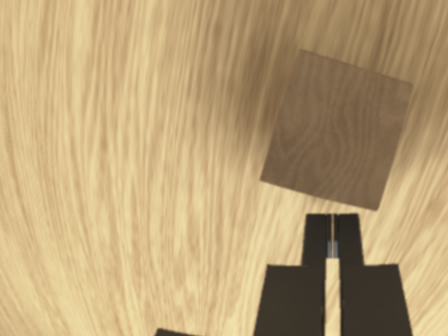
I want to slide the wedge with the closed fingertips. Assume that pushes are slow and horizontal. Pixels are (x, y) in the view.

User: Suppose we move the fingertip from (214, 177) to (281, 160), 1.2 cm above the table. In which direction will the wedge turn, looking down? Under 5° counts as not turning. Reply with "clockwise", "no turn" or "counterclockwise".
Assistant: no turn
